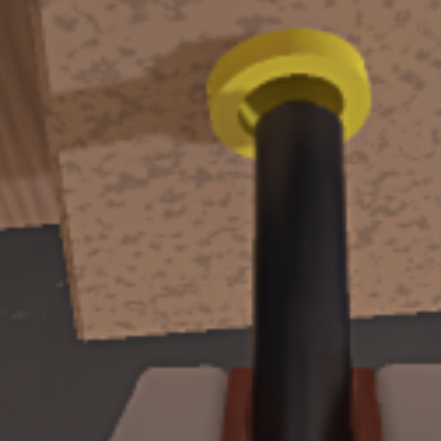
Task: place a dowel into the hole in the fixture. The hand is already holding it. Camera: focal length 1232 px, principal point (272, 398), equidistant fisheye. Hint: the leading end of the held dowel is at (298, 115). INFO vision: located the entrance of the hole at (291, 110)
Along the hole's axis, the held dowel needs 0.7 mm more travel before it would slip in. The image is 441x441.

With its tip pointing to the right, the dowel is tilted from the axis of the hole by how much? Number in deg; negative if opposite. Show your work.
Tip at (298, 115)
30 mm back along its center line: (301, 381)
If it were straight, that would be at (345, 361)
The difference has a component of 47.2 px to the left
At about 10.68 px/mm, that's 47.2 / 10.68 = 4.4 mm
Its rear end leans asin(4.4 / 30) = 8° that way, so its tip points to the right
So: 8

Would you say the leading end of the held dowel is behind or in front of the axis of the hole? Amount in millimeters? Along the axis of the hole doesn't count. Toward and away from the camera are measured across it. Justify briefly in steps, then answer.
Tip at (298, 115), hole at (291, 110)
Gap along the axis ≈ 0.7 mm
Pushed straight in, it lands at (297, 110)
Its miss has a component of 1.5 px away from the viewer
Scale that way ≈ 6.1 px/mm
Offset = 1.5 / 6.1 = 0.2 mm
So: behind, 0.2 mm

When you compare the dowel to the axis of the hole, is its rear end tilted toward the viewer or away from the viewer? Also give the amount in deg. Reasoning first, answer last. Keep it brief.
If it were straight, the dowel would be seen about 50° from end-on
It's seen about 57° from end-on
Its rear end leans 57 - 50 = 7° away from the viewer, so its tip points toward the viewer
So: away, 7 deg
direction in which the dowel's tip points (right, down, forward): [0.00, -0.94, 0.35]
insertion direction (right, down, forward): [-0.13, -0.88, 0.46]
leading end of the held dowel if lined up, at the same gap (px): (292, 115)
